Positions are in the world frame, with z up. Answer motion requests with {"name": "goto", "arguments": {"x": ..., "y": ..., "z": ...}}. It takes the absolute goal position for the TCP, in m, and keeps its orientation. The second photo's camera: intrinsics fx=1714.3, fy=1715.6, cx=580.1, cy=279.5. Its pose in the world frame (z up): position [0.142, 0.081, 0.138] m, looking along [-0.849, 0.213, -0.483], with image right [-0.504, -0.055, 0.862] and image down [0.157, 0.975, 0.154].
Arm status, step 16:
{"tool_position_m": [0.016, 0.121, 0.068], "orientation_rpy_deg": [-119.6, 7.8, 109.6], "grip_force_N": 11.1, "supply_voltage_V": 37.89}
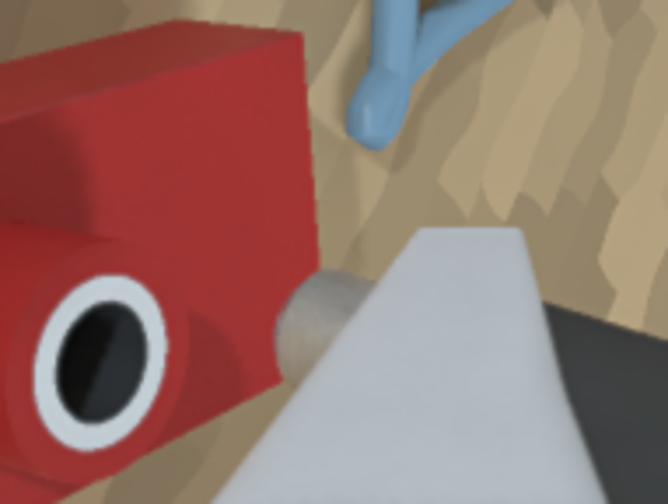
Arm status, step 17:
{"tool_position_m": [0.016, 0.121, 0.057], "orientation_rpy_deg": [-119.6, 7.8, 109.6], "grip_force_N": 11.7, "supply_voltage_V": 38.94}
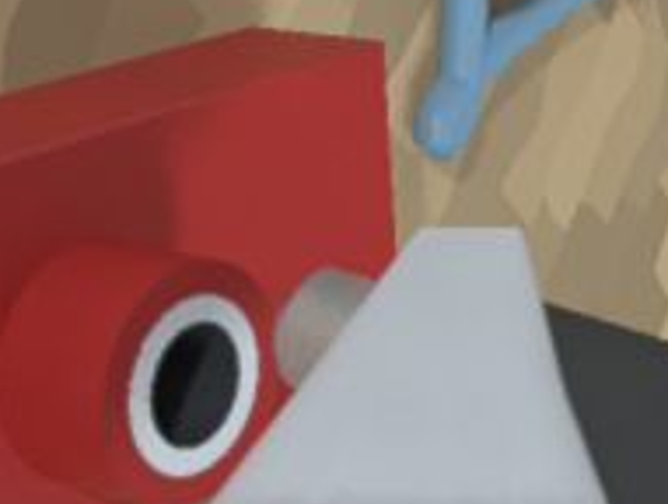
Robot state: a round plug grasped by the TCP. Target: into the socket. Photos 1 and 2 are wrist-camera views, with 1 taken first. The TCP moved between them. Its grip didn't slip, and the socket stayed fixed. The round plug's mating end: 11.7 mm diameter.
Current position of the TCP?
[0.016, 0.121, 0.057]

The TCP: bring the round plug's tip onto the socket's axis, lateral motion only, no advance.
{"name": "goto", "arguments": {"x": 0.023, "y": 0.127, "z": 0.057}}

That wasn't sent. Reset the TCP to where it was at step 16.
{"name": "goto", "arguments": {"x": 0.016, "y": 0.121, "z": 0.068}}

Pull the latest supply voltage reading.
38.94 V

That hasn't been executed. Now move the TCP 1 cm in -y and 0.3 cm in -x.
{"name": "goto", "arguments": {"x": 0.013, "y": 0.111, "z": 0.057}}
